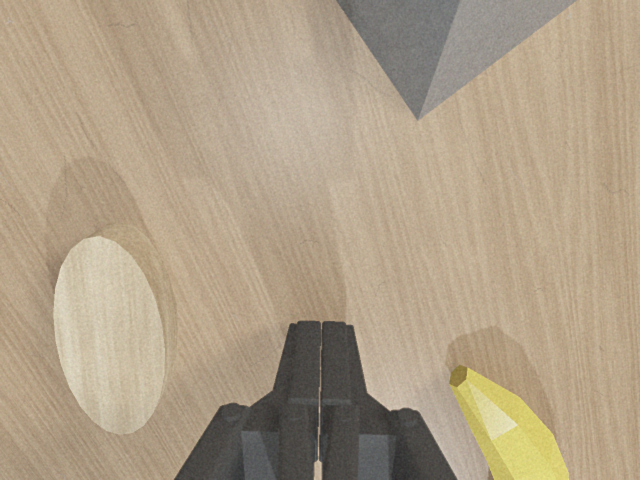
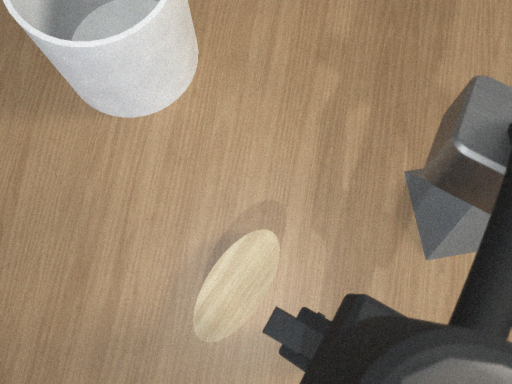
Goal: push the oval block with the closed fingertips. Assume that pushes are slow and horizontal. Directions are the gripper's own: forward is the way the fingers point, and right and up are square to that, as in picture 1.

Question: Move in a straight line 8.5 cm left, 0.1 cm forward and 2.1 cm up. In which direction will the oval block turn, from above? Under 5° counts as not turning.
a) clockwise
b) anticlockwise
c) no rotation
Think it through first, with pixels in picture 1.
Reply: The push goes from (320, 348) to (62, 288).
In picture 1, it goes mostly left.
The center of mass is at (119, 333).
The push's line passes above the center of mass.
Pushing left, above the center of mass, turns it counterclockwise.
Answer: b

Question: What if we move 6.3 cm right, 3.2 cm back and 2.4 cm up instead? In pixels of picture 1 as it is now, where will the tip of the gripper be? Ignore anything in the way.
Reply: (573, 355)

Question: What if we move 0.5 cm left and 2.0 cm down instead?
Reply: (305, 392)
